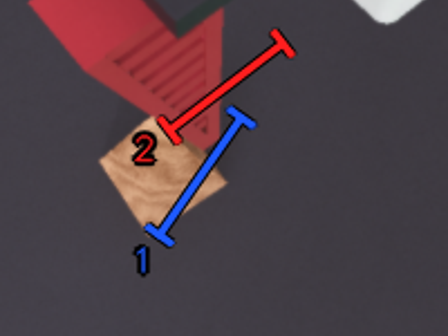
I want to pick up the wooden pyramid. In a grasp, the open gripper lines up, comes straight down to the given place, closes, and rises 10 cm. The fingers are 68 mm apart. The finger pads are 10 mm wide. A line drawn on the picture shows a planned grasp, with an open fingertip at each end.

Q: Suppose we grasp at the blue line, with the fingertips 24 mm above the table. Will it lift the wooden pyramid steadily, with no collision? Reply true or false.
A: false
